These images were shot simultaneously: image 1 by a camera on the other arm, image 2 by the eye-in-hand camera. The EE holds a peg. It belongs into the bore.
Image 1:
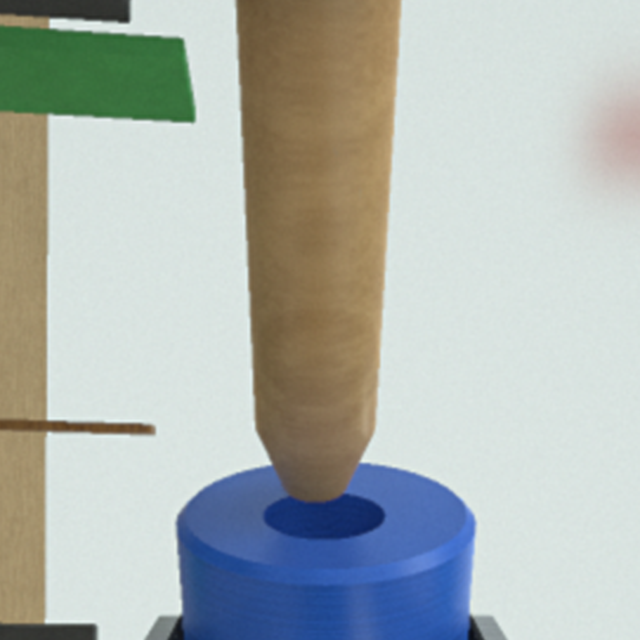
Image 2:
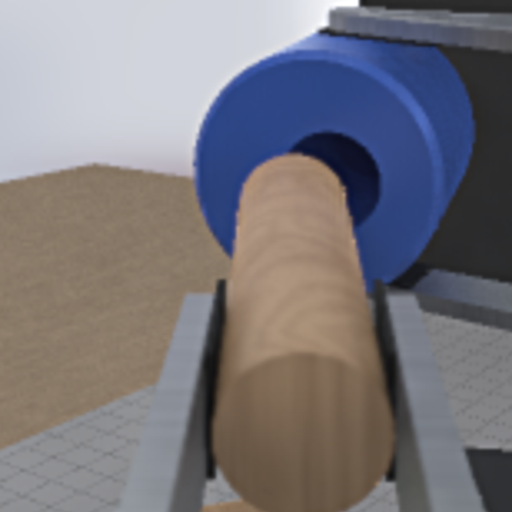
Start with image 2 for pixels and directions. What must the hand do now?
Swing the peg's back end 15 degrees left, pivoting on its tip. Move the peg 6.1 mm right and 1.1 mm up in the image. Then push it straight in.
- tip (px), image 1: [315, 482]
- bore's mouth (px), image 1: [324, 514]
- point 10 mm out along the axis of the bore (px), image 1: [324, 451]
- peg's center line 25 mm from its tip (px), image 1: [316, 334]
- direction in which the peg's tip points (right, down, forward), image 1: [-0.01, 0.77, 0.63]
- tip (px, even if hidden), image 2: [292, 190]
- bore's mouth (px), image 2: [329, 182]
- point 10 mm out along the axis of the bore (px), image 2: [316, 196]
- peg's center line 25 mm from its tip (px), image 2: [294, 231]
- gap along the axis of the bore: 2.9 mm
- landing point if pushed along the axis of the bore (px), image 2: [296, 186]
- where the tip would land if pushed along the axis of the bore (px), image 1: [315, 499]

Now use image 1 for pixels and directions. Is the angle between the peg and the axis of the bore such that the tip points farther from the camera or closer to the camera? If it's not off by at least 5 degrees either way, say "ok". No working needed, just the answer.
farther

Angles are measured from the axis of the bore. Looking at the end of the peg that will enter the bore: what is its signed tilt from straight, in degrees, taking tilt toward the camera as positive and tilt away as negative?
-15°
